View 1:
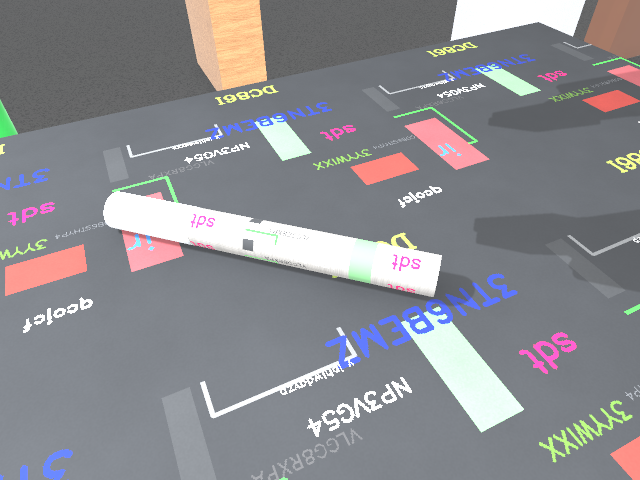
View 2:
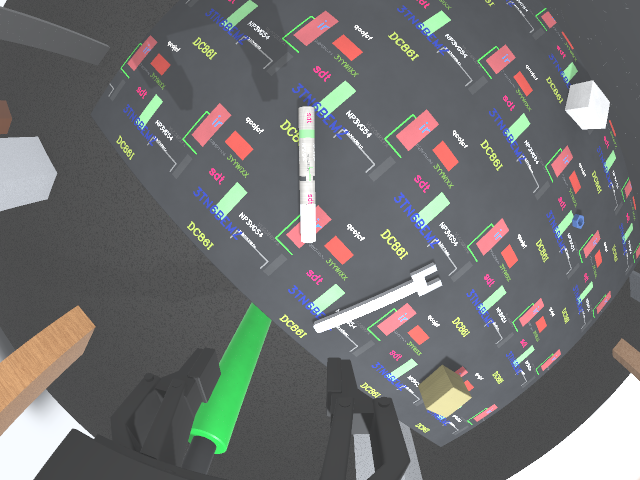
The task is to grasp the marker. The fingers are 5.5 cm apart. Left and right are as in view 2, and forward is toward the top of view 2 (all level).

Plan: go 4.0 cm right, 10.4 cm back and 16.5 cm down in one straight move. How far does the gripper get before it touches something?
All the way
